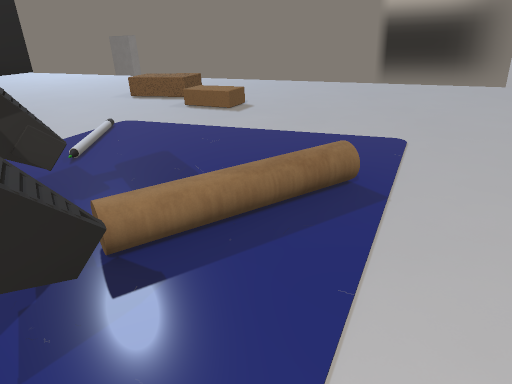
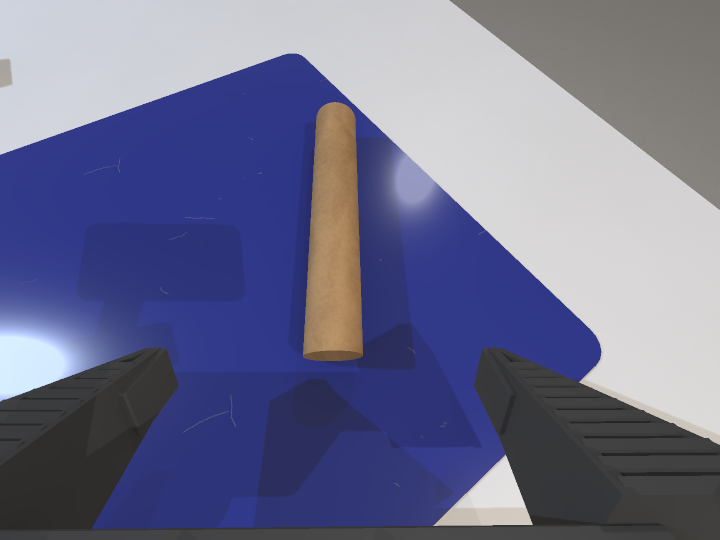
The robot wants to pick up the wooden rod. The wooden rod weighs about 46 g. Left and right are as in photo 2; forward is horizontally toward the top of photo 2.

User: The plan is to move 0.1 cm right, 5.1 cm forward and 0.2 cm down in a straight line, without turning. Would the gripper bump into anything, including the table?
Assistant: No.
